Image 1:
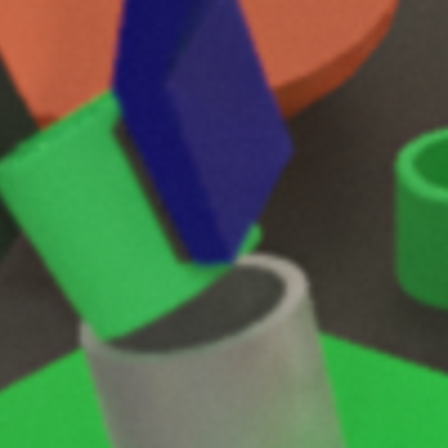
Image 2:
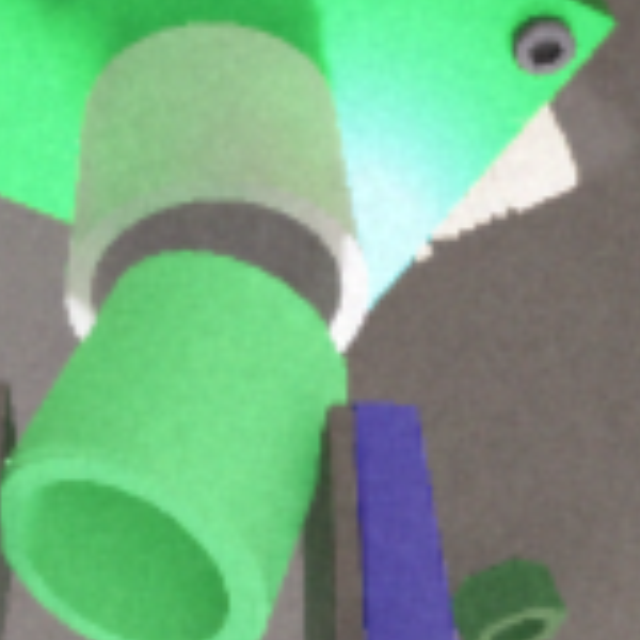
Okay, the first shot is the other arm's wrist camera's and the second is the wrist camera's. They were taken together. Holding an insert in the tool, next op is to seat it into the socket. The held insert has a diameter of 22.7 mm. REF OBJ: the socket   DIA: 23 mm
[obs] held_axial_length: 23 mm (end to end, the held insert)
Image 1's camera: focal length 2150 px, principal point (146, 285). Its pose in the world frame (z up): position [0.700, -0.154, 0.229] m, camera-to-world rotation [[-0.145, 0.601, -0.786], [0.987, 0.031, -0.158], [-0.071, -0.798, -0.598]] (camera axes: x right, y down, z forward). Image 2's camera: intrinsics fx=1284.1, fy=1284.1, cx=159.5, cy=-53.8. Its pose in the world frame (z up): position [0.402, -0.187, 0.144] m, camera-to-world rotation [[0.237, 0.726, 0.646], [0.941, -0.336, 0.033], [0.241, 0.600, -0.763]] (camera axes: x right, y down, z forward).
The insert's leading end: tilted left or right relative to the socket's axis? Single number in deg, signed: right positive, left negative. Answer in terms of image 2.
+22

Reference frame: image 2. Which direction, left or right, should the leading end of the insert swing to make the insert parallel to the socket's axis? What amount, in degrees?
left, 22°

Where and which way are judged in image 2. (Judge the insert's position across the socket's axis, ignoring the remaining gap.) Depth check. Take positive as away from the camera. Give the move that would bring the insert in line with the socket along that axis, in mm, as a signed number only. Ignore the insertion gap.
-2.8

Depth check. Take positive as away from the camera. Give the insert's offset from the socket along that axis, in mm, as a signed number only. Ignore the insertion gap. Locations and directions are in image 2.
+2.8

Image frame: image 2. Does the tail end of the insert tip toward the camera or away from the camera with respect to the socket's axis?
toward

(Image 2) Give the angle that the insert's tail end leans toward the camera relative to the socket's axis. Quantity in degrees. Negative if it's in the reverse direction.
+3
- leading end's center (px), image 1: (177, 284)
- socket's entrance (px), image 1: (191, 307)
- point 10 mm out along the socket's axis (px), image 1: (171, 230)
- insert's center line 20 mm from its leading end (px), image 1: (84, 139)
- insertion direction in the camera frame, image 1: [0.24, 0.89, 0.39]
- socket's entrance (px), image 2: (216, 295)
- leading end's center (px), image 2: (223, 354)
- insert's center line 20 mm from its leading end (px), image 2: (134, 537)
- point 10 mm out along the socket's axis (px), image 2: (220, 383)
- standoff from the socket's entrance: 4.4 mm
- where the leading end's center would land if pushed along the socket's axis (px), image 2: (221, 317)
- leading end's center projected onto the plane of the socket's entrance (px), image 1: (186, 317)
